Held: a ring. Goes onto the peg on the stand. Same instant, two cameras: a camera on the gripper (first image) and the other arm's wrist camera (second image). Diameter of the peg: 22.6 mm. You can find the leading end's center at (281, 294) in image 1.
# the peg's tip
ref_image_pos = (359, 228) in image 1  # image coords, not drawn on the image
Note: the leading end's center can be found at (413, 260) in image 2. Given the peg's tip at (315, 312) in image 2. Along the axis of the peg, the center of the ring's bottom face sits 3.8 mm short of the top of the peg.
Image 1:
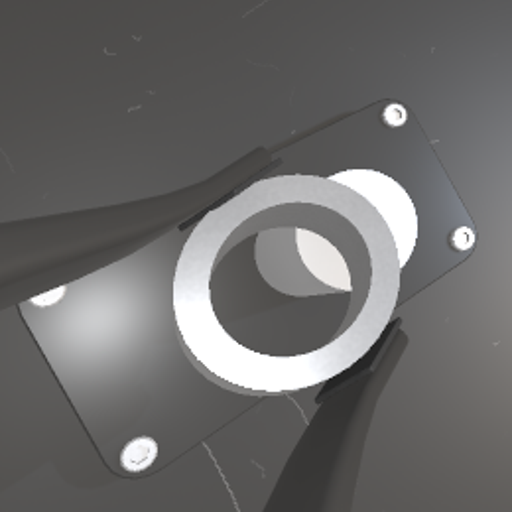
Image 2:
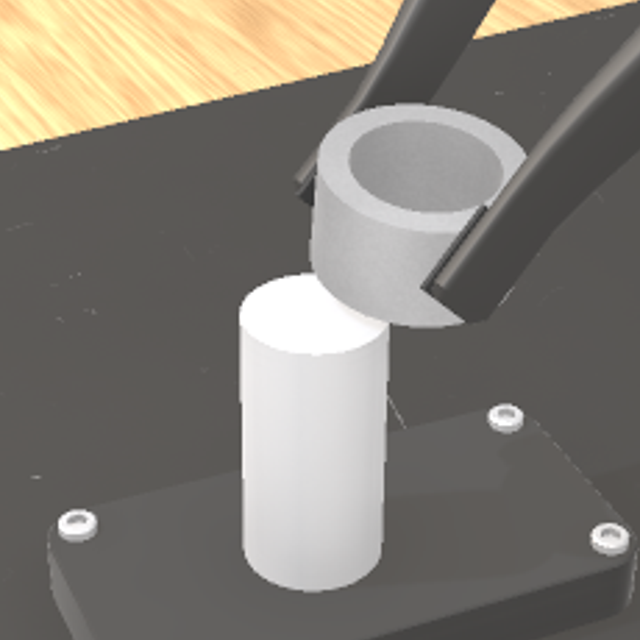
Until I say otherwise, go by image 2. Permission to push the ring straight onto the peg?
Not yet. Tilt the ring's back end 3.9° left and 7.7° away from the camera, pivoting on its leading end. Shift the ring 14.8 mm left and 9.8 mm towards the camera. Then push it straight on.

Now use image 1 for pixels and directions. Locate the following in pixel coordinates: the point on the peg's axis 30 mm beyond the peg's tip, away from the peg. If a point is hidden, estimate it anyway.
(410, 210)

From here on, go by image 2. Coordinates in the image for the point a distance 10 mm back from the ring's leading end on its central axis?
(420, 208)

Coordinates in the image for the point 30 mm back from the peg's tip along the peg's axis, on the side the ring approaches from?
(316, 134)

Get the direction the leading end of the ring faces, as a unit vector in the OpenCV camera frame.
[-0.11, 0.74, 0.66]

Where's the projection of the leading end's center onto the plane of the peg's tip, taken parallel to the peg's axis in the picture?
(412, 281)

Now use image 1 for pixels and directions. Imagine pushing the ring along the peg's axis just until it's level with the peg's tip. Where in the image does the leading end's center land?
(277, 294)
